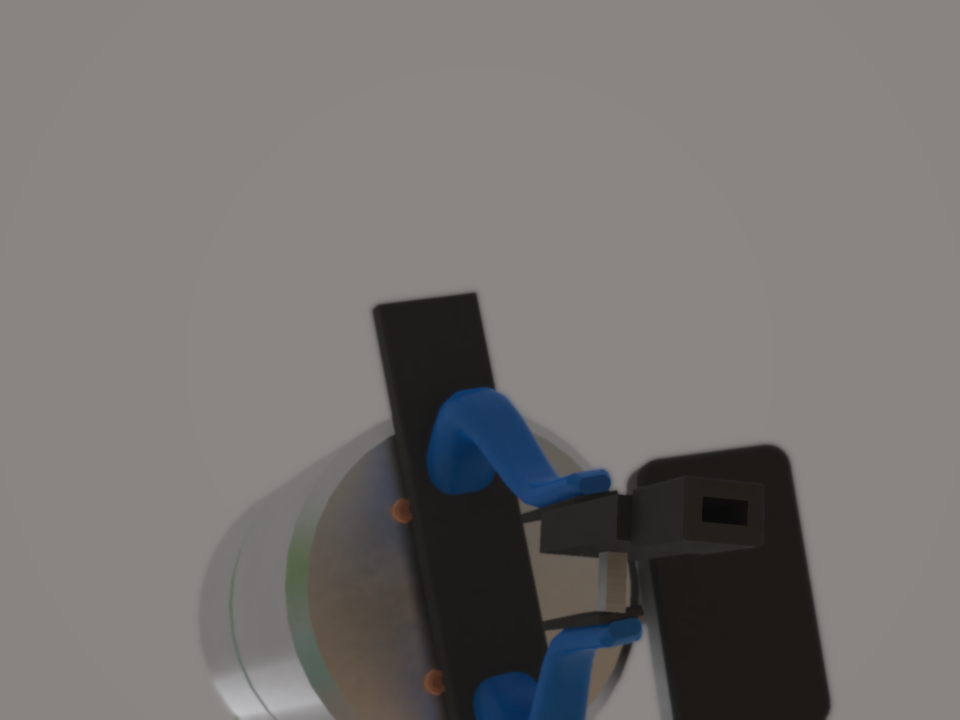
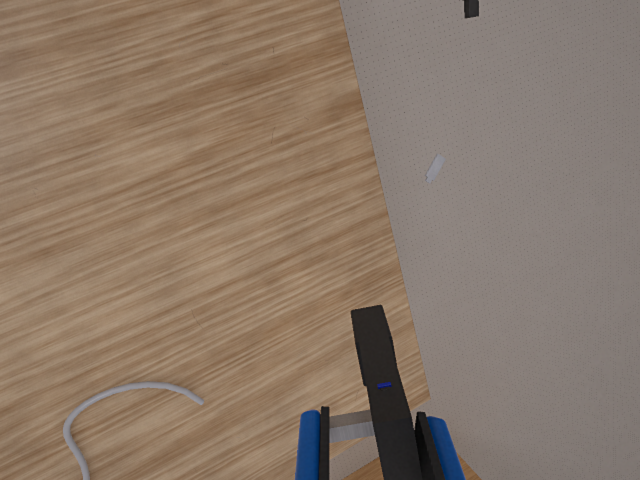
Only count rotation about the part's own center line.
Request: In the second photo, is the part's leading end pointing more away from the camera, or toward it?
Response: away
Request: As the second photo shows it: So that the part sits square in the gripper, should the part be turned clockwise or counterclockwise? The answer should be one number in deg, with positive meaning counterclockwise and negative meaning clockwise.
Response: -15
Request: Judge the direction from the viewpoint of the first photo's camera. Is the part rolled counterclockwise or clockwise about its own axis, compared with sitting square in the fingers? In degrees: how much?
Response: clockwise, 15°
